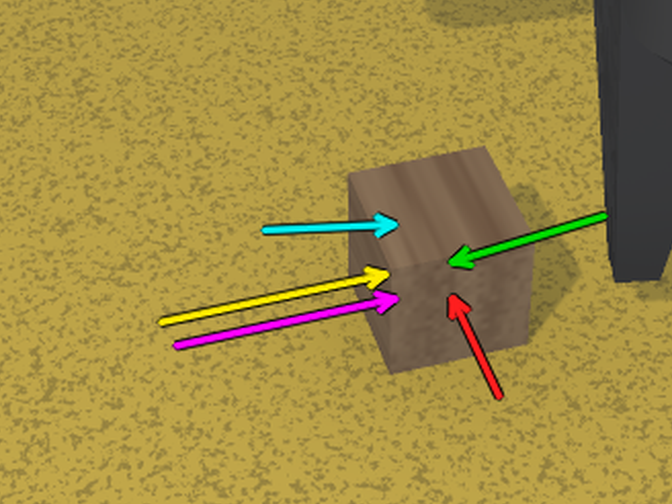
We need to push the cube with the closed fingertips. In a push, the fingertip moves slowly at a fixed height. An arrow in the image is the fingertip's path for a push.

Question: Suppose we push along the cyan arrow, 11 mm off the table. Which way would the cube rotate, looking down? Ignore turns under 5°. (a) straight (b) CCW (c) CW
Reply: c
